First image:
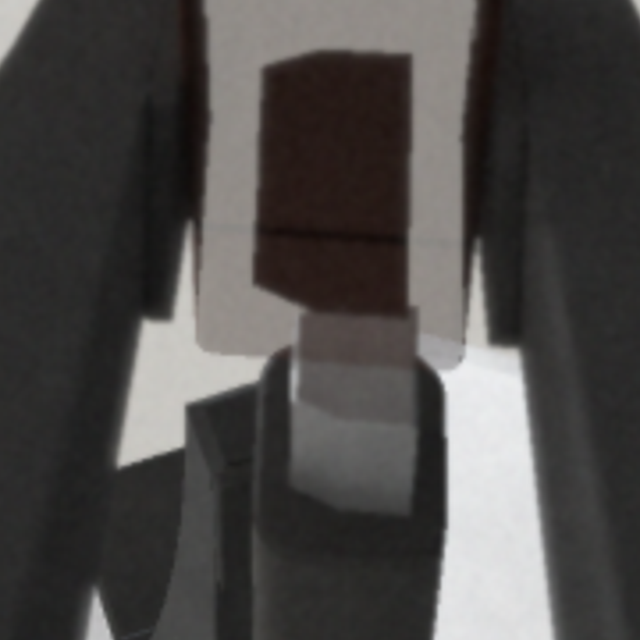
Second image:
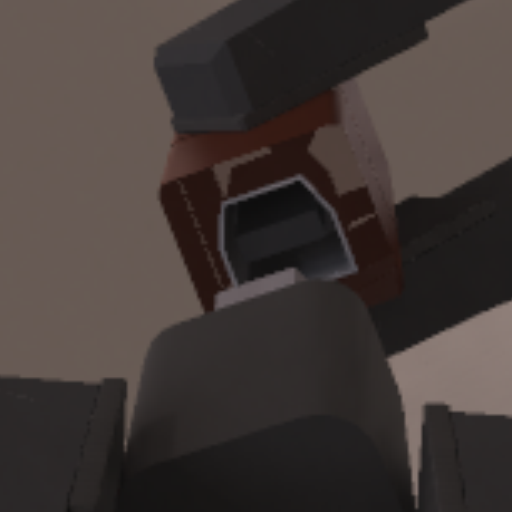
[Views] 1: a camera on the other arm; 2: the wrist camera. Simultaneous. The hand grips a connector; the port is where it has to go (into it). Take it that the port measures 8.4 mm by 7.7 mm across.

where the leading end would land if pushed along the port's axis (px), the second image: [278, 262]
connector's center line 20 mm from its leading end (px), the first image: [348, 503]
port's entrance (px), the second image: [280, 239]
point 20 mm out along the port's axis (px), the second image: [275, 321]
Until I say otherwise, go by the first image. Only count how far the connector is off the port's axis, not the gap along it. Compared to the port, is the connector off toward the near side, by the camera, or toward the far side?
Toward the far side, 0.7 mm.
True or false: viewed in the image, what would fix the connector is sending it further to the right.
False
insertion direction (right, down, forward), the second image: [0.18, -0.20, 0.96]
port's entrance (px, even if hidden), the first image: [331, 236]
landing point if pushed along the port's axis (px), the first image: [361, 226]
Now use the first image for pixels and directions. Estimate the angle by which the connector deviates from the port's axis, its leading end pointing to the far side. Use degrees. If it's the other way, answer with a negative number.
0
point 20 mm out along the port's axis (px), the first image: [326, 401]
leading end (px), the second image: [275, 327]
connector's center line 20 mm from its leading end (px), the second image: [270, 429]
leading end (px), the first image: [354, 361]
